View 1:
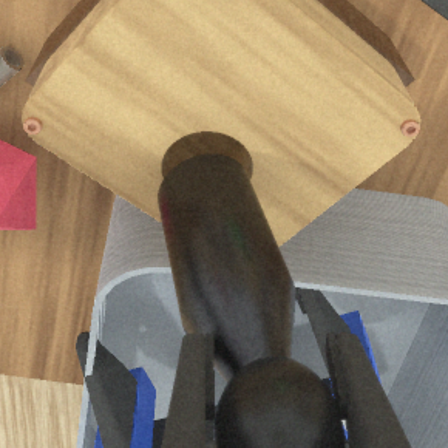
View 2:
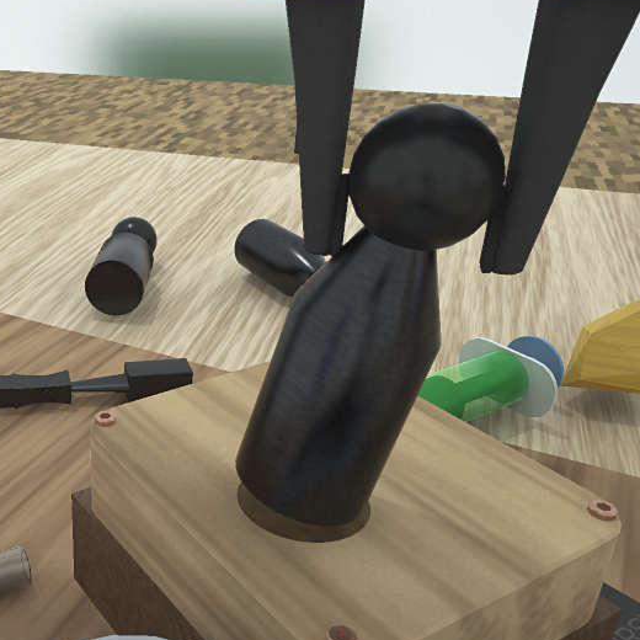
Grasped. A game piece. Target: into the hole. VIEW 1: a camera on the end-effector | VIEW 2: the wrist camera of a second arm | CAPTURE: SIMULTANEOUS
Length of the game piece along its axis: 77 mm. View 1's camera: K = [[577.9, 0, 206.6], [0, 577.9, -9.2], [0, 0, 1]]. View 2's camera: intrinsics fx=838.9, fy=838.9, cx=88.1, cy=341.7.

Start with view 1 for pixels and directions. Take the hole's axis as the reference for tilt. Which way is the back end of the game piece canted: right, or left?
It's canted right.

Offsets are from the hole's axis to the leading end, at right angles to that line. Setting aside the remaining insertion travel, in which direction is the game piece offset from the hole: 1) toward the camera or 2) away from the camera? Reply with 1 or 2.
2

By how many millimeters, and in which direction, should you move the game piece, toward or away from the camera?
2.6 mm toward the camera

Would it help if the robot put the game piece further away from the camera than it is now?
No

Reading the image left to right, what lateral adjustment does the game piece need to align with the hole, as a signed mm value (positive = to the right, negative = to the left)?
+1.0 mm

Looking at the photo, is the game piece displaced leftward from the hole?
Yes

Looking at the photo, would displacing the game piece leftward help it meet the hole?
No
